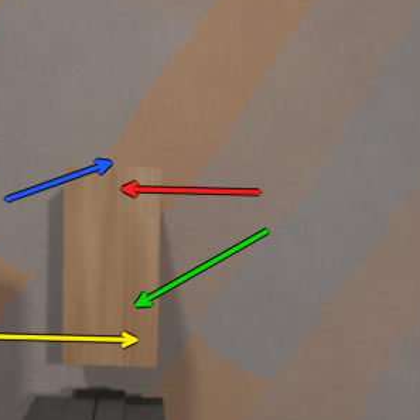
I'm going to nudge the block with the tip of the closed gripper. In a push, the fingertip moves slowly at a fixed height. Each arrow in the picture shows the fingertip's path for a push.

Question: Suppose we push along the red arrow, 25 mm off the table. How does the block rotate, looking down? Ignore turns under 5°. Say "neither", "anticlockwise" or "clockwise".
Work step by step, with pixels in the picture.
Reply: The push goes from (258, 192) to (124, 189).
In the picture, it goes mostly left.
The center of mass is at (113, 261).
The push's line passes above the center of mass.
Pushing left, above the center of mass, turns it counterclockwise.
Answer: anticlockwise
